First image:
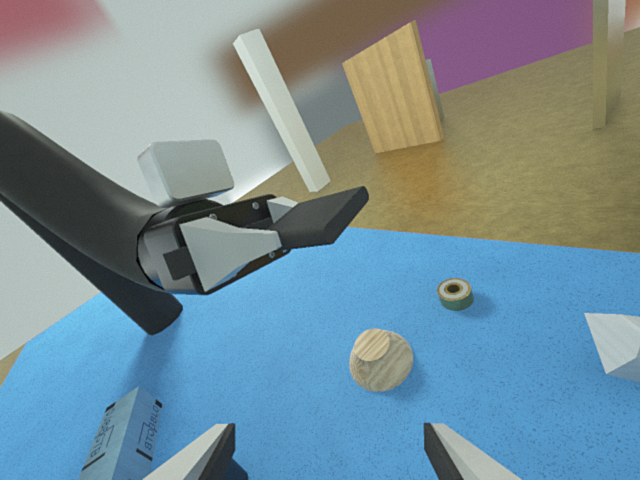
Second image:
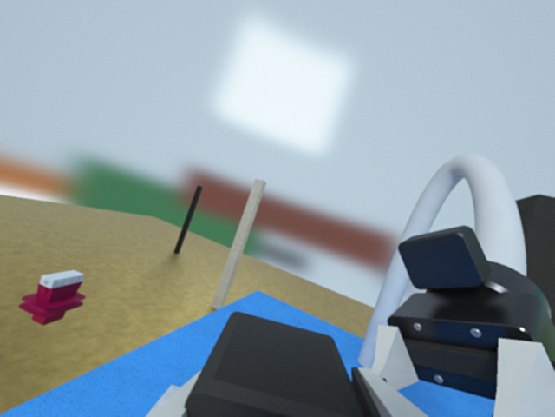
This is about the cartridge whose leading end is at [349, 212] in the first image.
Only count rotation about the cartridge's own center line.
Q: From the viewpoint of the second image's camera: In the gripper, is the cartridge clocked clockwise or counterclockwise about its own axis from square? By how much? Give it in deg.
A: clockwise, 15.1°
